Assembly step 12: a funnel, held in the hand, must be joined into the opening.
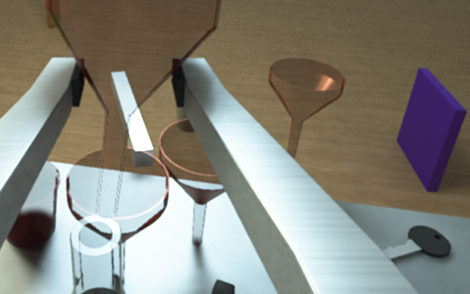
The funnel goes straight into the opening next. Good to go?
No. Swing the funnel's rear end 8.0 degrees left and 13.5 degrees towards the camera, pivoting on its tip. Move the funnel 4.0 mm left and 4.7 mm away from the camera. Then push it straight in.
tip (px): (106, 213)
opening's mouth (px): (95, 234)
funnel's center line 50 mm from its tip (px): (123, 73)
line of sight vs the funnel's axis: 58.6 degrees
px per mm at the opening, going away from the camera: 2.2

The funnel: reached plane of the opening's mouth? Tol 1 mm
no
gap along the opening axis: 14.8 mm
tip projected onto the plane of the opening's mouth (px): (106, 244)
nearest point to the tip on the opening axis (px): (94, 203)
